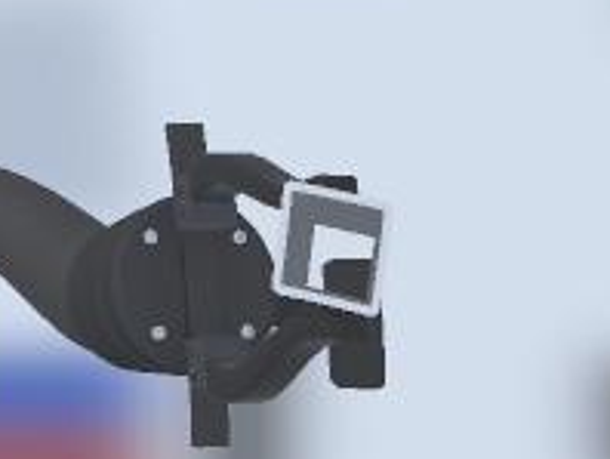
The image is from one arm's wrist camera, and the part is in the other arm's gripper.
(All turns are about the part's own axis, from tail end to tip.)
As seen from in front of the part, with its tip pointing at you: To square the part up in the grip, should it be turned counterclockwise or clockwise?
counterclockwise
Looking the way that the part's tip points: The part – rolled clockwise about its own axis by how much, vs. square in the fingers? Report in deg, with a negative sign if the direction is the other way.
-13
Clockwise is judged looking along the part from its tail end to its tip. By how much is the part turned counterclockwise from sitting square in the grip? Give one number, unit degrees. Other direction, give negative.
13
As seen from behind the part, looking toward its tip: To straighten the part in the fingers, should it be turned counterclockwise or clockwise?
clockwise
